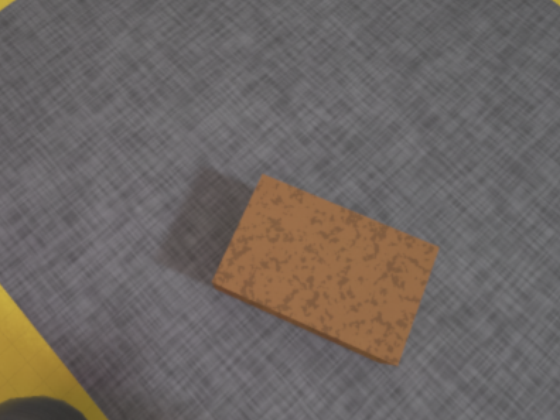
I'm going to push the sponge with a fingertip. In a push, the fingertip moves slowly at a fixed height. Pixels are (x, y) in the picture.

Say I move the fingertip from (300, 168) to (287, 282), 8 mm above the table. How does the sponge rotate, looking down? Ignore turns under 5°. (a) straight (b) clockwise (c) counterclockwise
c
